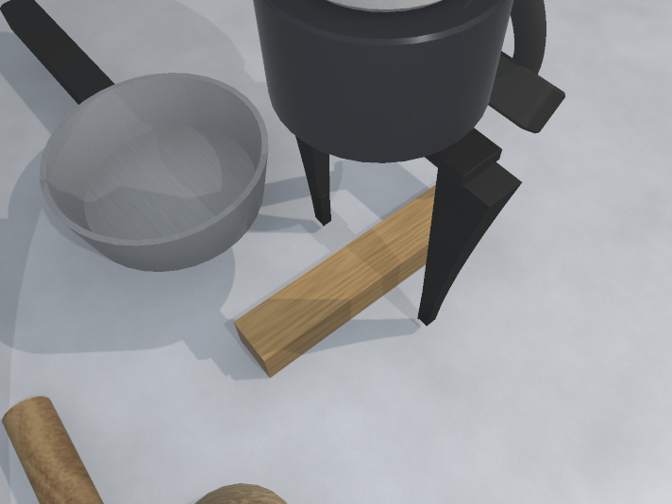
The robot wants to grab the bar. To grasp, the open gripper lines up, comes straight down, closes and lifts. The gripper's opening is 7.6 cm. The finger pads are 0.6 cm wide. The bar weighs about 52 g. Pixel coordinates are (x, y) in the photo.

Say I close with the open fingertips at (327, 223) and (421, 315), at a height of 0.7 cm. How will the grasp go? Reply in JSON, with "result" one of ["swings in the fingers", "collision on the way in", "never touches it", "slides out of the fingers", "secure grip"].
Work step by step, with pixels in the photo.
Way in: clear.
The fingers overlap it by 1.5 cm from their tips.
Width at the pads: 2.5 cm
Once gripped, the pads press on it head-on.
Weight: about 52 g
Center of mass: (371, 266), 0.2 cm horizontally from the middle of where it's gripped
The pads can hold that.
Answer: {"result": "secure grip"}
